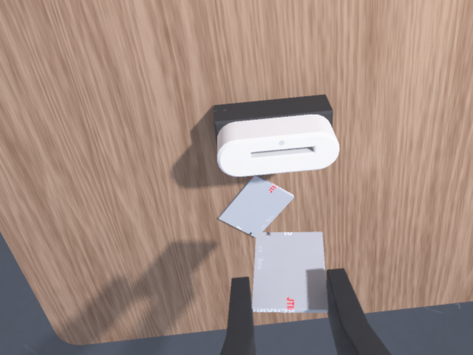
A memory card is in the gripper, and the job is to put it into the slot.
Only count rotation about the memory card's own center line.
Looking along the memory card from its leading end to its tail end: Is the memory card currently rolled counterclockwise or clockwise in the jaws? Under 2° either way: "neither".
neither
